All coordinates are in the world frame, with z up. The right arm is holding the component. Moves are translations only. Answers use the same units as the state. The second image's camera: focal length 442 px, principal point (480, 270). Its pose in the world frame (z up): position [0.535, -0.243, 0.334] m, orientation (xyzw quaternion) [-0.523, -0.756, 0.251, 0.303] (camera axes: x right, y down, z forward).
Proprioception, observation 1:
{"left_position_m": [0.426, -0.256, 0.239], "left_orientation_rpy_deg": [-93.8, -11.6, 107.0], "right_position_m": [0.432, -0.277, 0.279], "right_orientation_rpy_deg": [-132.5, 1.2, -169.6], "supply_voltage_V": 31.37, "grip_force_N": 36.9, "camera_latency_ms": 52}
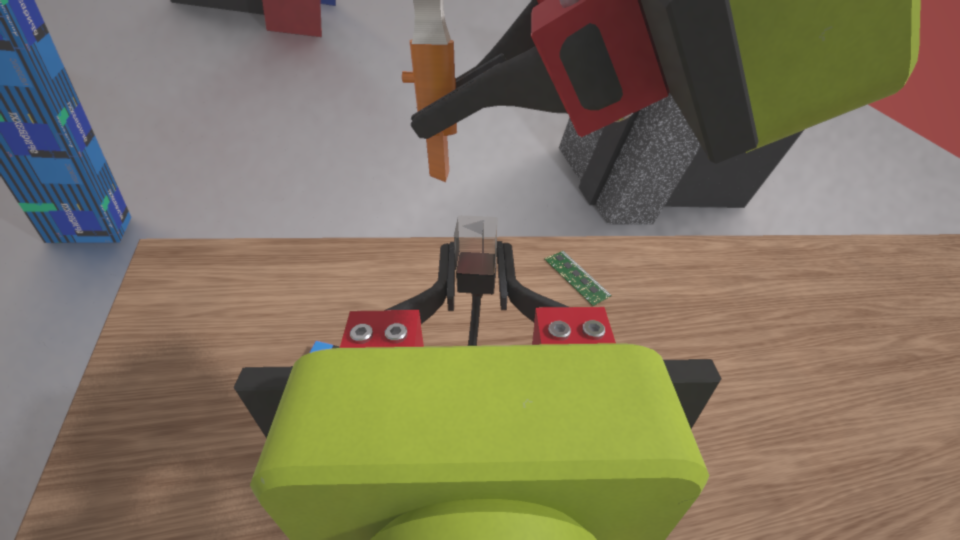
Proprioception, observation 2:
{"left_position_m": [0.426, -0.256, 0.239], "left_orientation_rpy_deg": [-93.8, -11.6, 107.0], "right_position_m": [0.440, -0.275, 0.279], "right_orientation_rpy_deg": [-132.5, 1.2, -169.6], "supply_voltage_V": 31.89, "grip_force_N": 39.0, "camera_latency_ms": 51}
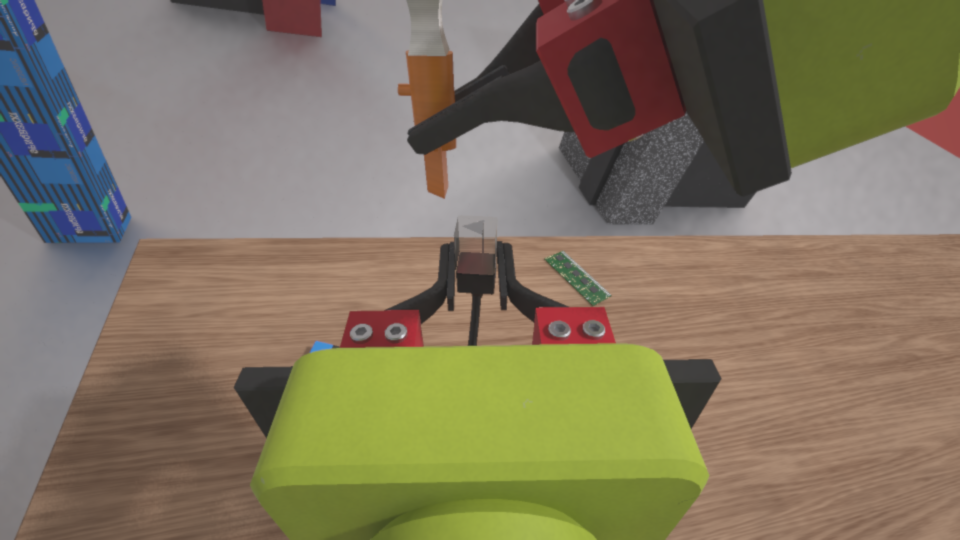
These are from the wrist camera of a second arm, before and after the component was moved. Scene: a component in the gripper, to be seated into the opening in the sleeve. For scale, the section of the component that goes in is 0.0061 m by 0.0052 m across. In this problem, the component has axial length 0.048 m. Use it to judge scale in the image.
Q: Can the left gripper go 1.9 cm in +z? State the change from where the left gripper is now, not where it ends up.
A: [0.000, 0.000, 0.019]
